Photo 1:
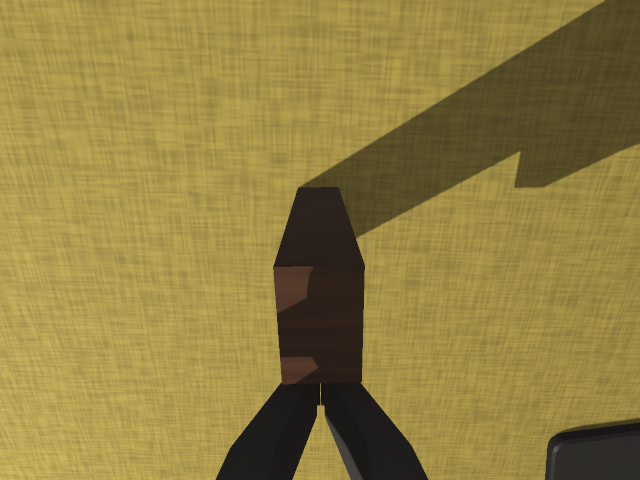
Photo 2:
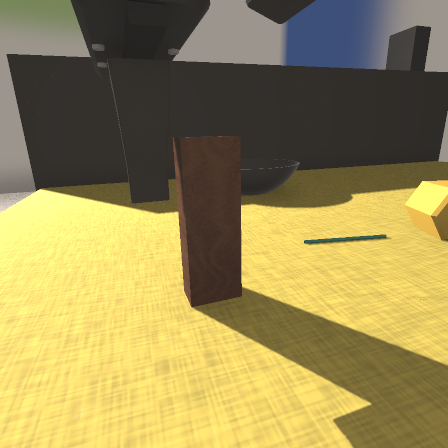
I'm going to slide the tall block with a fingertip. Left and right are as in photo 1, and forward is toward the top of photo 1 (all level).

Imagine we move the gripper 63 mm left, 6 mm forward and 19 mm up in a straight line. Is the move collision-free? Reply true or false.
true
